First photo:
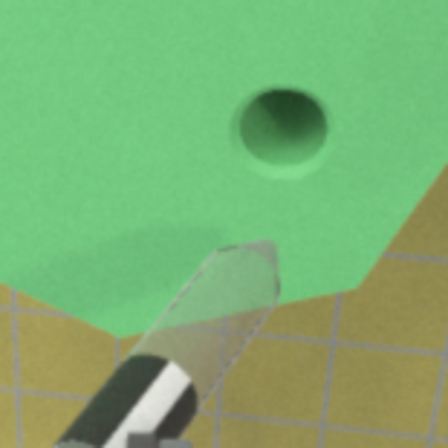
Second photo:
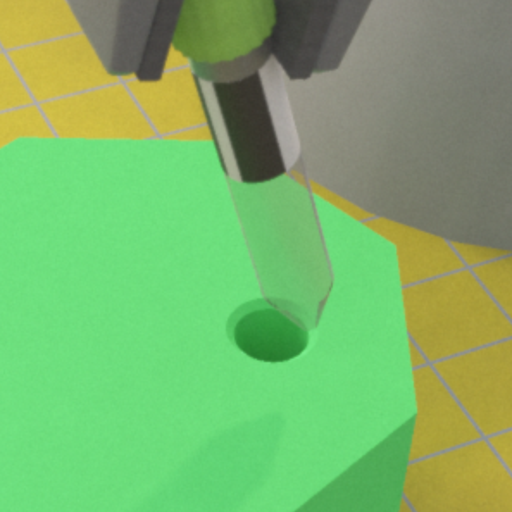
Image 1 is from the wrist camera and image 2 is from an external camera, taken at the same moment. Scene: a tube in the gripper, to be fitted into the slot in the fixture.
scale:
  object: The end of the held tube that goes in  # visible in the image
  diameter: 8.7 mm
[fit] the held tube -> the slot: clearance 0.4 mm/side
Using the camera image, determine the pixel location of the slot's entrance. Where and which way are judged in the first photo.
(282, 133)

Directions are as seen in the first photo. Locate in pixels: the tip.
(268, 247)

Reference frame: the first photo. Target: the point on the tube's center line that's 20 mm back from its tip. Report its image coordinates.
(194, 343)

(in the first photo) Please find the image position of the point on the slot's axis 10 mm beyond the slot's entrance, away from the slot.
(273, 180)

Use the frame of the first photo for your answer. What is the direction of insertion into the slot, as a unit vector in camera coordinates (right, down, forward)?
[0.23, -0.63, 0.75]

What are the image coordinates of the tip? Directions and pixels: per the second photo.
(309, 323)

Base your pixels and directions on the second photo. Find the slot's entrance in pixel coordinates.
(271, 329)

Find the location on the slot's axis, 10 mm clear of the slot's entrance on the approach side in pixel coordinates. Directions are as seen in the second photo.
(277, 271)

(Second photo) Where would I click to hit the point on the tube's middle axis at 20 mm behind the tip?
(276, 210)

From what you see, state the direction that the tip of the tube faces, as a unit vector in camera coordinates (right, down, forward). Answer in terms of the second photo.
[0.24, 0.61, 0.76]

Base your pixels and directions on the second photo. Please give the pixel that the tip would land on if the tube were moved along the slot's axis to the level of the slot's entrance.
(303, 376)

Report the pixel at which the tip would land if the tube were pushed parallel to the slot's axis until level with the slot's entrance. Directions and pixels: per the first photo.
(275, 202)

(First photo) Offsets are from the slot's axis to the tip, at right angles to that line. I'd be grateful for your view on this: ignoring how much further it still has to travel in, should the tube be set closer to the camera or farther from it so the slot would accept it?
closer

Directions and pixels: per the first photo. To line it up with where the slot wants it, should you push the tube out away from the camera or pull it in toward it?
Pull in

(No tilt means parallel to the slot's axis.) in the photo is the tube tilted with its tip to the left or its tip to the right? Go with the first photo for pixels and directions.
right
